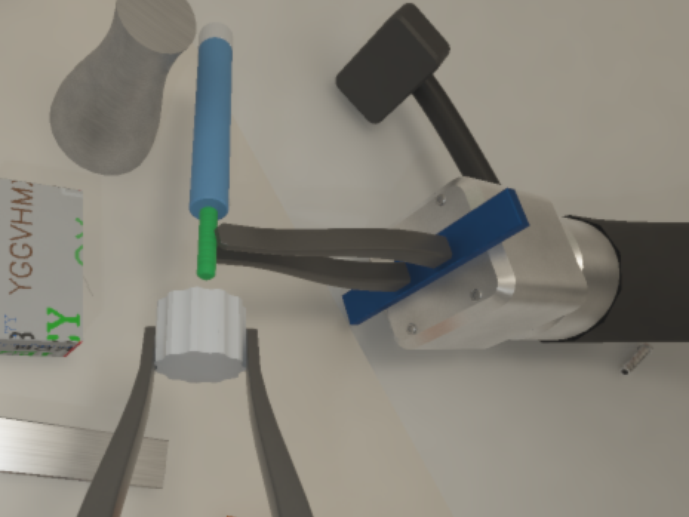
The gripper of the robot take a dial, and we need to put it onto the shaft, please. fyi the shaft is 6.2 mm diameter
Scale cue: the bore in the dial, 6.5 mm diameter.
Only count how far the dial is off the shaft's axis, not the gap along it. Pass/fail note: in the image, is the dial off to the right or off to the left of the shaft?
Off to the left

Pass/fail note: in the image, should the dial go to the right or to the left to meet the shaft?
To the right

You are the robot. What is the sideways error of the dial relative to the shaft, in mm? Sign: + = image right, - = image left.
-1 mm

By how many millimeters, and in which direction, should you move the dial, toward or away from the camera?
14 mm away from the camera

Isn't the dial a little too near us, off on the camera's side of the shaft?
Yes

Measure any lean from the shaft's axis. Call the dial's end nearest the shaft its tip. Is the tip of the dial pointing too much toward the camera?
Yes

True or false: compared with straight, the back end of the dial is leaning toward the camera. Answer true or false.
false
